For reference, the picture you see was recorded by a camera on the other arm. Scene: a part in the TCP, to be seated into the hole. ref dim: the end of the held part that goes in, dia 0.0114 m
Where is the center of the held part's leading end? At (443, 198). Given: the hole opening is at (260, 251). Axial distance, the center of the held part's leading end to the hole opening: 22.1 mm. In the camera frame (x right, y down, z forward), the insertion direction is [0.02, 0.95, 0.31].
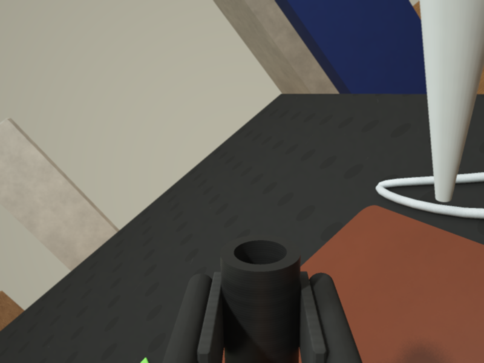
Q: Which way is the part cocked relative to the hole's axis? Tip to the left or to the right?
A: Right
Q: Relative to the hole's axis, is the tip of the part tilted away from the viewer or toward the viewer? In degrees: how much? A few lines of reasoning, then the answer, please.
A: If it were straight, the part would be seen about 71° from end-on
It's seen about 63° from end-on
Its rear end leans 71 - 63 = 8° toward the viewer, so its tip points away from the viewer
So: Away, 8°
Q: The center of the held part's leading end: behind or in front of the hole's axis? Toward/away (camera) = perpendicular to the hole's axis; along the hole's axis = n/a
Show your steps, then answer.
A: Tip at (443, 198), hole at (260, 251)
Gap along the axis ≈ 22.1 mm
Pushed straight in, it lands at (429, 320)
Its miss has a component of 54.4 px toward the viewer
Scale that way ≈ 2.59 px/mm
Offset = 54.4 / 2.59 = 21.0 mm
So: In front
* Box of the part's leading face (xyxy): [435, 195, 451, 202]
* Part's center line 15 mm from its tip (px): (450, 104)
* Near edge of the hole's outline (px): (255, 264)
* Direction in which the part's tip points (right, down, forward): [0.10, 0.91, 0.41]
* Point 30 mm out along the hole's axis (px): (258, 119)
